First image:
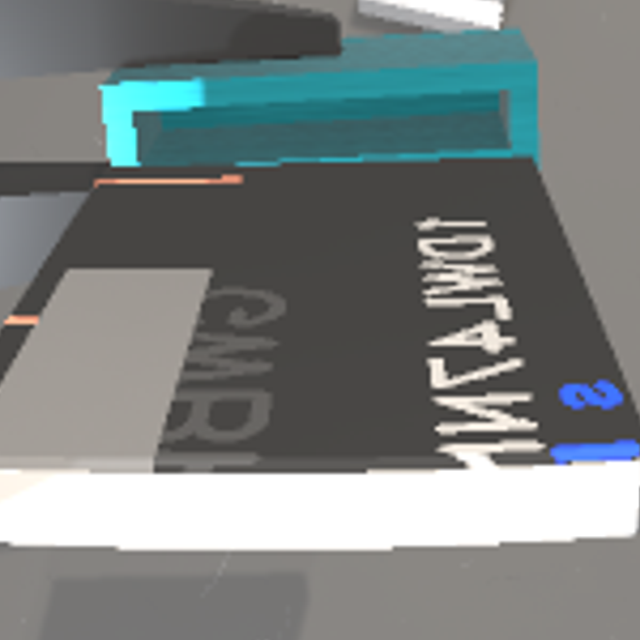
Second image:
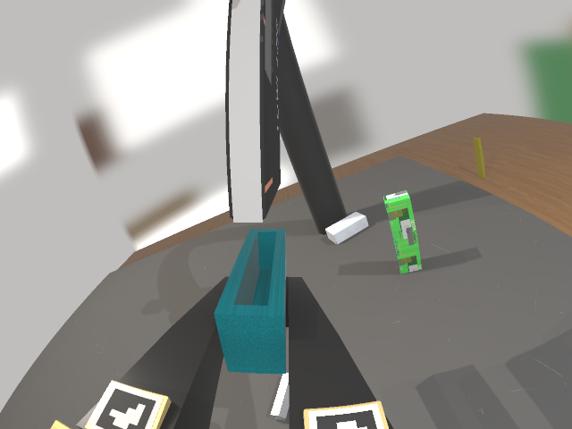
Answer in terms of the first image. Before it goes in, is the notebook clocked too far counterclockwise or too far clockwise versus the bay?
clockwise
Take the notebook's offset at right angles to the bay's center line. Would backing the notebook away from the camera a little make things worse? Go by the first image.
Yes
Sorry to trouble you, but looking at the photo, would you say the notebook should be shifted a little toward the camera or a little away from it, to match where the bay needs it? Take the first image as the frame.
toward
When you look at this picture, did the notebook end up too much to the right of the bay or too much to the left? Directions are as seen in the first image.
right
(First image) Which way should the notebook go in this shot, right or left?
It should go left.
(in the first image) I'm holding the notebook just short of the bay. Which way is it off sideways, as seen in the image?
Right.
